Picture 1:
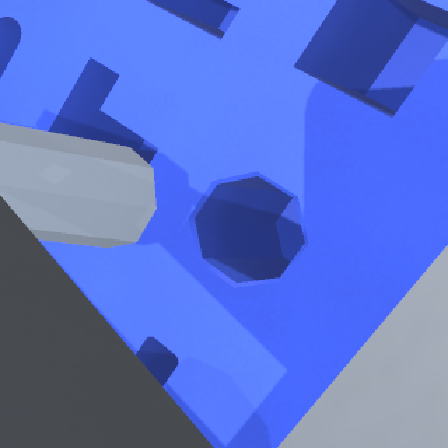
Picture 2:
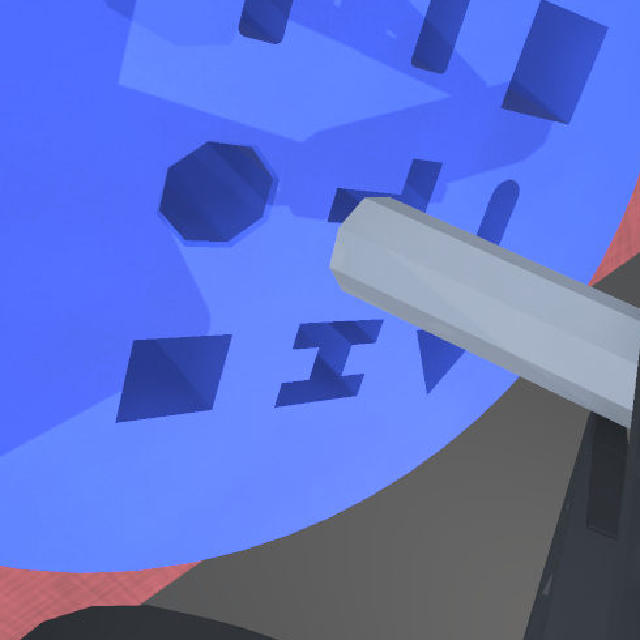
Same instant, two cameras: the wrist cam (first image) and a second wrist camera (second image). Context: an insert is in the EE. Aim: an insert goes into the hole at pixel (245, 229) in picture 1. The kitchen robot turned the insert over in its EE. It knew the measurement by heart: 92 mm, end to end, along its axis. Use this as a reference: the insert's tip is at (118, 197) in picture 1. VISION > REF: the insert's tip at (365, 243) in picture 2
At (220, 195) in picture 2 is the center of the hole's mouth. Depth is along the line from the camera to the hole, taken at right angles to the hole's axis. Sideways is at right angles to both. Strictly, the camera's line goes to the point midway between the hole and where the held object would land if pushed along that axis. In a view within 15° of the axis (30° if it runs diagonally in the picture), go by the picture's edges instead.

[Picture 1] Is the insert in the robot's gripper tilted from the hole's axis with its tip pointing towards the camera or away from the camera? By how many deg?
towards, 17.8 degrees

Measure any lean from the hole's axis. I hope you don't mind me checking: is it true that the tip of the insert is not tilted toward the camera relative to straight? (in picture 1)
No

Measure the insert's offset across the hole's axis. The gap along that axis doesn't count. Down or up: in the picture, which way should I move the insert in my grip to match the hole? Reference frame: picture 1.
down

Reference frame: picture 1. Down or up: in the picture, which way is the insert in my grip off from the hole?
up

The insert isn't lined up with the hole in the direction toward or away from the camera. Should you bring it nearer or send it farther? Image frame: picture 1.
Nearer

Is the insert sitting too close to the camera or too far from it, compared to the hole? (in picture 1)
Too far

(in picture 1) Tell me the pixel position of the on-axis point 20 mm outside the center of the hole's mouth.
(199, 228)

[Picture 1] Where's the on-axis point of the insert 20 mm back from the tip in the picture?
(31, 184)

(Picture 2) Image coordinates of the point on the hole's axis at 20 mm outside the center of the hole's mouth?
(279, 250)

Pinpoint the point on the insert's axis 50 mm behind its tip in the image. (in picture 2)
(609, 356)

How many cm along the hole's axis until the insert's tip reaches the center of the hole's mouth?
2.29 cm

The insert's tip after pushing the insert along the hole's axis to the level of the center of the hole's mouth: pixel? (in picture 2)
(297, 185)

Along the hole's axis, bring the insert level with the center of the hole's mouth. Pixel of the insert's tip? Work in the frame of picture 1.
(175, 202)

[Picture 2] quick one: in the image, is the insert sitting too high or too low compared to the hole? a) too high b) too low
a

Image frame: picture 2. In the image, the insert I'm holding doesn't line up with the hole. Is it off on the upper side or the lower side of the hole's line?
upper
